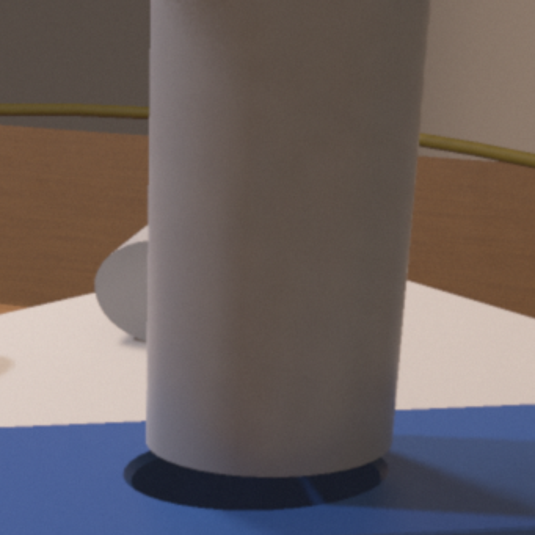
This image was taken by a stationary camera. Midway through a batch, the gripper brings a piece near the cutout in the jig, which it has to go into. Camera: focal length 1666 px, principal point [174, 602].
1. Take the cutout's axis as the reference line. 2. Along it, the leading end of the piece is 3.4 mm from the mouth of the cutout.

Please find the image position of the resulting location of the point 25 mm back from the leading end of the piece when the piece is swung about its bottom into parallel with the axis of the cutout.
[272, 245]

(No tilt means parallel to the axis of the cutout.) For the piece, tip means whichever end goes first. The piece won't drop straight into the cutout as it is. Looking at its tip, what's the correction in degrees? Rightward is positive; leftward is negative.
+2°

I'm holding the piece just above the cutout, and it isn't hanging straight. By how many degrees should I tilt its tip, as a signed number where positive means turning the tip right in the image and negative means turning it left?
2°

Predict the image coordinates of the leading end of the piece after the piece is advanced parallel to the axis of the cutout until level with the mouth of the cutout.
[268, 463]

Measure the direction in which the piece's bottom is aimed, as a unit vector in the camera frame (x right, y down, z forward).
[-0.02, 0.88, 0.48]

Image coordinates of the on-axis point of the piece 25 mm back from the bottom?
[278, 247]

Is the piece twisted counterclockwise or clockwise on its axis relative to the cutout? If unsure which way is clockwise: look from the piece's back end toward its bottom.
counterclockwise

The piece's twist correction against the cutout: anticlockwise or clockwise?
The twist correction is clockwise.

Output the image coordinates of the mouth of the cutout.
[256, 469]

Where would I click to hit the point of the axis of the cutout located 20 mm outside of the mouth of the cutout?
[257, 318]

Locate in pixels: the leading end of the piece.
[269, 439]

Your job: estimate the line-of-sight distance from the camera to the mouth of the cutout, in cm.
21.4 cm

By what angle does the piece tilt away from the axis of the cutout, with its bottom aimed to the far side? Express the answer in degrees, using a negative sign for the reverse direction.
+1

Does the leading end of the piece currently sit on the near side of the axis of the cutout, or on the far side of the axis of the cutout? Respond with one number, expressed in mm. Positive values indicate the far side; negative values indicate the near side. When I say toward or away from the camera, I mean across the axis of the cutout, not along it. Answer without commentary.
+2.1
